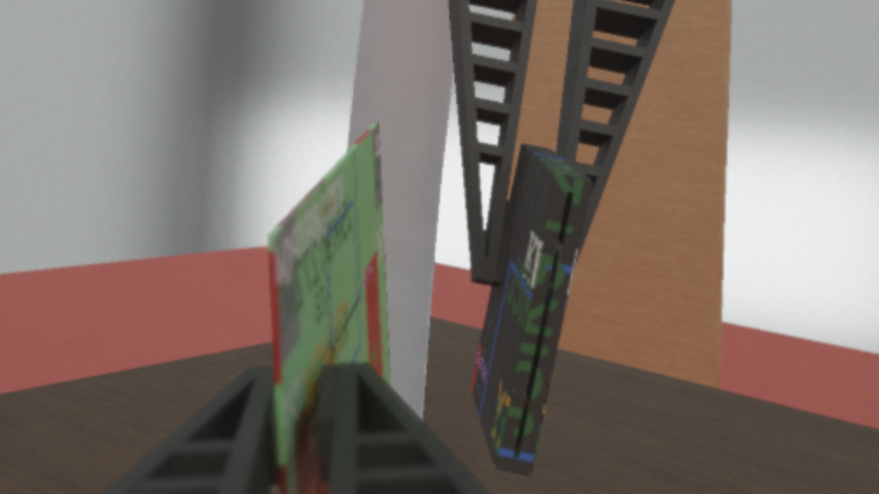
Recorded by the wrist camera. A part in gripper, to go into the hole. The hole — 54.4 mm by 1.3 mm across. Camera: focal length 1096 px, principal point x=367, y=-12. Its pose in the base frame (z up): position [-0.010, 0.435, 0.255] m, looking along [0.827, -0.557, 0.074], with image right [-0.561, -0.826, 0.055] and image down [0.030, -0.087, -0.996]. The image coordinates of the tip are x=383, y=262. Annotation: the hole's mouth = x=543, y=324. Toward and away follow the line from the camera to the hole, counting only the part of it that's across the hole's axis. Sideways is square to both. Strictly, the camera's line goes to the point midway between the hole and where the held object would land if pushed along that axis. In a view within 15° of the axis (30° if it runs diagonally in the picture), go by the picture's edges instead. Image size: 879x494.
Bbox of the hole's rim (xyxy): [513, 196, 572, 453]
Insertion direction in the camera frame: [-0.01, 0.01, 1.00]
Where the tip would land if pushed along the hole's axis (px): x=381, y=249
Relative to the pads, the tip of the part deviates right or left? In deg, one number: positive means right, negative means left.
9
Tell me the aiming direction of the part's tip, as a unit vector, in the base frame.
[0.73, -0.67, 0.11]
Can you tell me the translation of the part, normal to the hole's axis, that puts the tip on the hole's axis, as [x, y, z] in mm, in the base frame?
[-17.6, -28.2, -13.2]
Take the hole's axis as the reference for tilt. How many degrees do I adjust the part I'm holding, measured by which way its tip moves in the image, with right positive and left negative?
-9°
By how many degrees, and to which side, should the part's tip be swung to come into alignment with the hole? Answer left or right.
9 degrees, left
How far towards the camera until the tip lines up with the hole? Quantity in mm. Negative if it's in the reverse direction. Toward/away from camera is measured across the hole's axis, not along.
-25.4
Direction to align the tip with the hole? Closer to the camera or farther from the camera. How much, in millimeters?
Farther, 25.4 mm
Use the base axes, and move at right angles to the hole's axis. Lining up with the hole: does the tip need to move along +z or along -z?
-z
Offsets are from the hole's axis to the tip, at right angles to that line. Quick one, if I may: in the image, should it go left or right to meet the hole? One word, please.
right
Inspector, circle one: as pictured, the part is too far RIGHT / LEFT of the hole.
Left
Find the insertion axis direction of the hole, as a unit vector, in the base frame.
[0.83, -0.55, 0.06]
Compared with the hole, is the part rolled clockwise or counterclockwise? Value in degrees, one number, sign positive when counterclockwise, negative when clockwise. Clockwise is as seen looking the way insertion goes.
14
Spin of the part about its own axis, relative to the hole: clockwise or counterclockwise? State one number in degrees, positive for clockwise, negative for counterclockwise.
-14
